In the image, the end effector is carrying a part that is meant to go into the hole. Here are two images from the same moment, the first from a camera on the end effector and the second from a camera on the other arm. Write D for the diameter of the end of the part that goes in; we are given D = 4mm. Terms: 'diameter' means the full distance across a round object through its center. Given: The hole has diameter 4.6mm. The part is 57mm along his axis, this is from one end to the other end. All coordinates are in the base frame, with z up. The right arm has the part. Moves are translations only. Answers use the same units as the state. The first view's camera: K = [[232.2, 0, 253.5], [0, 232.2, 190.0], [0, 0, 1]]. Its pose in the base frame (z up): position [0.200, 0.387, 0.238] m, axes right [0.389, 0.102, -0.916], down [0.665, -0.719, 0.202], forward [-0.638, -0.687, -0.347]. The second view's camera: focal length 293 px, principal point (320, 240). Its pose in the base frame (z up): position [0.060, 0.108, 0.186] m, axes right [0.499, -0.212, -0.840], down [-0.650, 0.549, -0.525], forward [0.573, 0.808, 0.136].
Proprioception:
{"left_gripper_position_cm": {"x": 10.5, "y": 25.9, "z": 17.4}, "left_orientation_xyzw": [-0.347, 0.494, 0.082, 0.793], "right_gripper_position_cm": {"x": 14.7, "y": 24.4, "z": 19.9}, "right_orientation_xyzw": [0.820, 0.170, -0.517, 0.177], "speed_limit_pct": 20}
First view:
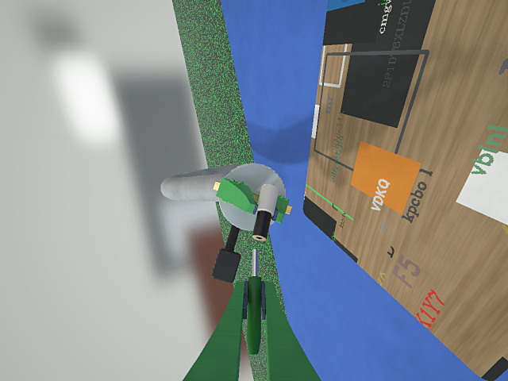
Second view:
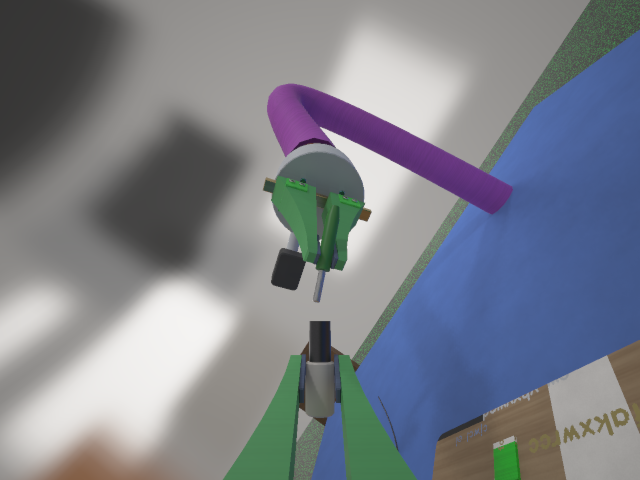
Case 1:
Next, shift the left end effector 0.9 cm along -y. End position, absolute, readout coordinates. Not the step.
{"x": 10.5, "y": 25.0, "z": 17.4}
